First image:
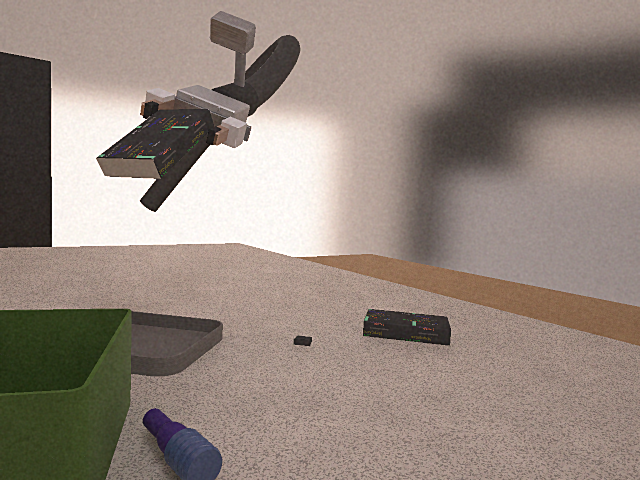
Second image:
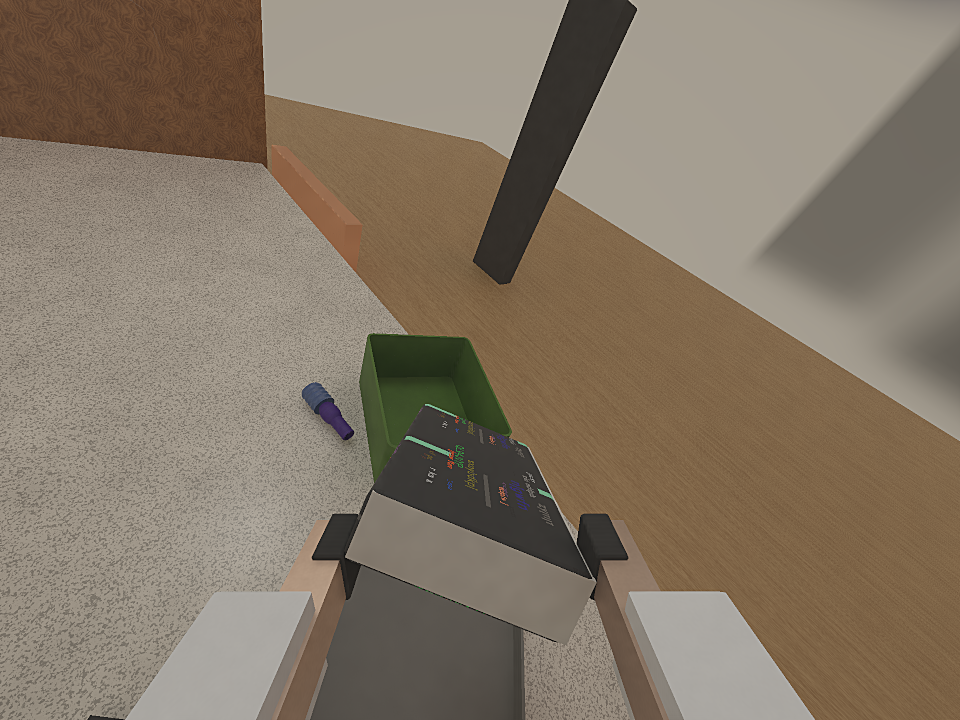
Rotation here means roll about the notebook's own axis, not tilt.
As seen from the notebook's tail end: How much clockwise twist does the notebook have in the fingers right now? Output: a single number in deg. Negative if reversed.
23.0
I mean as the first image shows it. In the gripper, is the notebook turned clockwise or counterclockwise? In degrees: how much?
23.0° counterclockwise
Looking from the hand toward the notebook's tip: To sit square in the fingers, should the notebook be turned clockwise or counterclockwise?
counterclockwise
